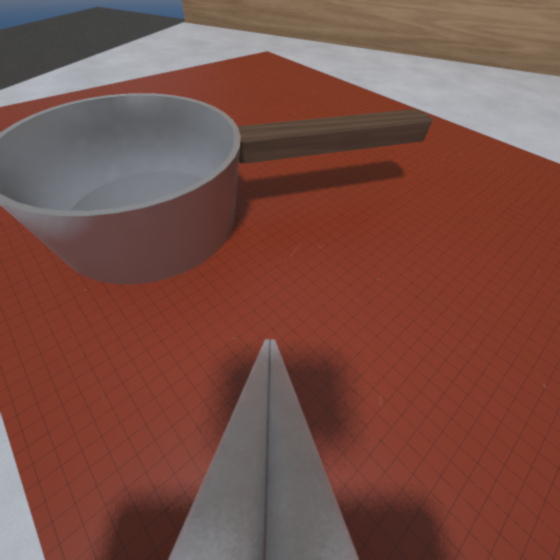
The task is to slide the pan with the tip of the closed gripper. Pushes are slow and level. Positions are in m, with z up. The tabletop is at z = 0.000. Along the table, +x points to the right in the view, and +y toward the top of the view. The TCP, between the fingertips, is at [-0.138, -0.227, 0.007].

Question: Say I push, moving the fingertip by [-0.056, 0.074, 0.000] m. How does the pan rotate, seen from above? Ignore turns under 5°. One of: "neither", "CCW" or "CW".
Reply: neither
